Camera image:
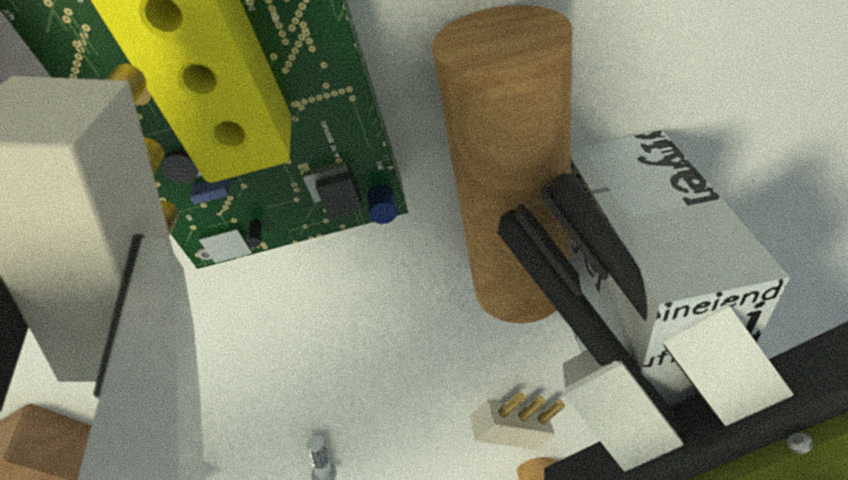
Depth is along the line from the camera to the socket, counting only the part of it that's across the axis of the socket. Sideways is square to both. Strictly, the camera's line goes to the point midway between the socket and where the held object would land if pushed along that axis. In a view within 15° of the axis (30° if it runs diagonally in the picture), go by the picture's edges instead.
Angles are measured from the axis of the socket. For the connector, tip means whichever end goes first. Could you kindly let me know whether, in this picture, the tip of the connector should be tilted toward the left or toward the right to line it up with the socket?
The tip should be tilted toward the left.
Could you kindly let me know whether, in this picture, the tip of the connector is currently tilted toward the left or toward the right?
The tip is tilted toward the right.
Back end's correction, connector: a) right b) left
a
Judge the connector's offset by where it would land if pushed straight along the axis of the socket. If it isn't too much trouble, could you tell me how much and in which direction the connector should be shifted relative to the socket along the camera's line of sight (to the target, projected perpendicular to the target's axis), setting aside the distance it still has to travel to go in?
6.4 mm toward the camera
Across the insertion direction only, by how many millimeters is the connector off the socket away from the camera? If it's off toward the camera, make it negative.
+6.4 mm
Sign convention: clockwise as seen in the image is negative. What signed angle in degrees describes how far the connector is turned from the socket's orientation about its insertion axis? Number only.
-17
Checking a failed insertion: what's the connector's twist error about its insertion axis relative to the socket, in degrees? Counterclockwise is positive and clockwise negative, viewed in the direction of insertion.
-17°
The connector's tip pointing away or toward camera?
away
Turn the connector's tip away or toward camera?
toward
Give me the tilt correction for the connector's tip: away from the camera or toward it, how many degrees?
Toward the camera, 2°
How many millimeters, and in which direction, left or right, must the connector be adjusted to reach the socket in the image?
4.0 mm, right
